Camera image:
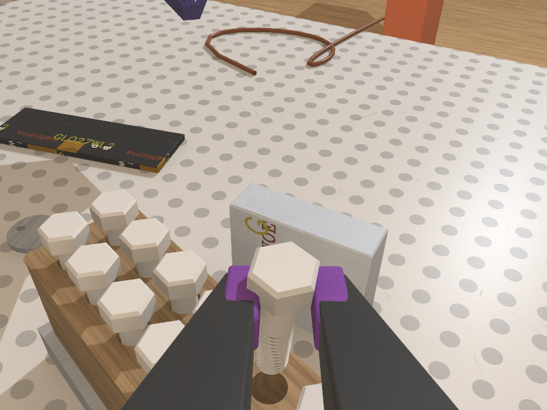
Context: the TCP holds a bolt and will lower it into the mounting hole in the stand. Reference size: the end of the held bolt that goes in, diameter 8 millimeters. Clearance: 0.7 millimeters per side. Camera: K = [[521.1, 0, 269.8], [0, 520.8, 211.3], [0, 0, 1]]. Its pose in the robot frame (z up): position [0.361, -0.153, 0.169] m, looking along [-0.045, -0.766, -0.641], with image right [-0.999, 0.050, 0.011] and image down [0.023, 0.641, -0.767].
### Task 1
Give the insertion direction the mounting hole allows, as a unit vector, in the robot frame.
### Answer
[0.00, 0.00, -1.00]
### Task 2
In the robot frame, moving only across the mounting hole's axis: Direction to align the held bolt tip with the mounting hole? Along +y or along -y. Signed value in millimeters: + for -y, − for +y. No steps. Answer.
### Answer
1
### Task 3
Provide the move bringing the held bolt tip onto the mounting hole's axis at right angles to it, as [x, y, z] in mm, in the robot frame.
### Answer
[0.3, -0.6, 0.0]
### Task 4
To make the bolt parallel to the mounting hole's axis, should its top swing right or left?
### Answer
left
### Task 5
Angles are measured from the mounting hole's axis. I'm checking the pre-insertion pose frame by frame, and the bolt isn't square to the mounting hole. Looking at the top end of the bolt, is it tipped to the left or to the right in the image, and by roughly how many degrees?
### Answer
To the right, about 4°
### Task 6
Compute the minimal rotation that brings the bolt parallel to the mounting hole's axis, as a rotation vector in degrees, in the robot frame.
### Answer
[5, 3, 0]
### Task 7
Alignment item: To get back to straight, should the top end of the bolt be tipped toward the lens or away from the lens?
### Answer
The top end should be tipped 4° away from the lens.
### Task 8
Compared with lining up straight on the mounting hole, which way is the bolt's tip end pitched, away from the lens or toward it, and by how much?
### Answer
Away from the lens, 4°
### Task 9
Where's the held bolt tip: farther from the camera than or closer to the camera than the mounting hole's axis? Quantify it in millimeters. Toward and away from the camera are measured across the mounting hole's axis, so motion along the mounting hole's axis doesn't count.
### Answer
closer, 1 mm
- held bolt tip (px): (270, 359)
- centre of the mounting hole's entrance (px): (268, 386)
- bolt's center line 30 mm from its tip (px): (282, 279)
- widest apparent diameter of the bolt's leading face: 33 px
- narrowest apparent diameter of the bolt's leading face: 30 px
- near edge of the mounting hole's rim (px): (268, 404)
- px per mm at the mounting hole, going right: 4.1
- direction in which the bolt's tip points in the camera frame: [-0.08, 0.71, 0.70]
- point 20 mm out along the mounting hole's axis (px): (269, 337)
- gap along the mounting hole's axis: 12 mm
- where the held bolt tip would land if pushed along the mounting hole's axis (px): (270, 388)
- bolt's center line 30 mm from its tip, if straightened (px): (272, 269)
